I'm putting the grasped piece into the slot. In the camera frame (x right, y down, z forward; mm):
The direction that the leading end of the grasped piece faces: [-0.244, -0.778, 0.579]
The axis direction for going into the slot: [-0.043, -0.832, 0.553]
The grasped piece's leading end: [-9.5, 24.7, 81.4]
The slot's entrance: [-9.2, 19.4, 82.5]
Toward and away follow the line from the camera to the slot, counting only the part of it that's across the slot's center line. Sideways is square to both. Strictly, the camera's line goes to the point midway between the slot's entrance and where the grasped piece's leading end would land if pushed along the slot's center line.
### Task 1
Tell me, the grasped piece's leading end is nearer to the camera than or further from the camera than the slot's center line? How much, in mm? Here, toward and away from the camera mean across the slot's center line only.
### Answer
Further, 2 mm
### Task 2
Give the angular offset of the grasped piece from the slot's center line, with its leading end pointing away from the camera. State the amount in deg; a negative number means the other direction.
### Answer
4
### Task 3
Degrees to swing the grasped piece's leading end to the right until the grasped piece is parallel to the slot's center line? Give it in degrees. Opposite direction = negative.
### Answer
11
